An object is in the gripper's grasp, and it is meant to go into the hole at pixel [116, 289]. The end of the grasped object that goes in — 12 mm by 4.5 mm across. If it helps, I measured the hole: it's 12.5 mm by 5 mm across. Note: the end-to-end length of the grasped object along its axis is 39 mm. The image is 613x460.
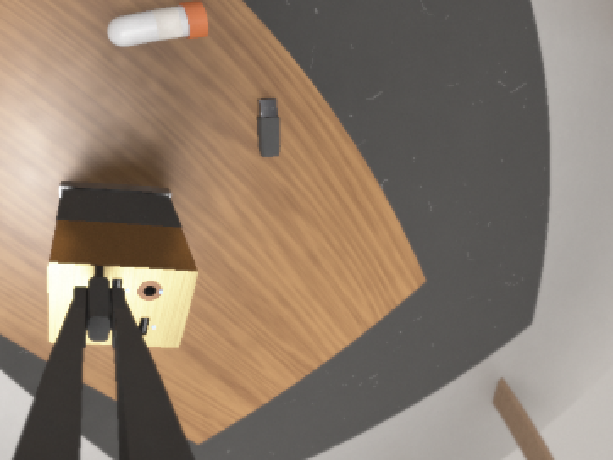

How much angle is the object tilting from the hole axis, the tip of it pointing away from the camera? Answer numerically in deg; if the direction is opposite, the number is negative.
2
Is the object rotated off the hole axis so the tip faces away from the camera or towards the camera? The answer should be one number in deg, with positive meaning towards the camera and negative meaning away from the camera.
-2
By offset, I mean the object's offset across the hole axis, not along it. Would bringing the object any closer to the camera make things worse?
Yes
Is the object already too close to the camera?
Yes
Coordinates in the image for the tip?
(98, 276)
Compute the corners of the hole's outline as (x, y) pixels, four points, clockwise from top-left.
(112, 277), (123, 278), (120, 299), (110, 299)
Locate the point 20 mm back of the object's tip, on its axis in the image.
(98, 300)
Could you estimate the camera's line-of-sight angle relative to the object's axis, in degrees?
32
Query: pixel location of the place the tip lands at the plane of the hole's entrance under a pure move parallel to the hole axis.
(98, 275)
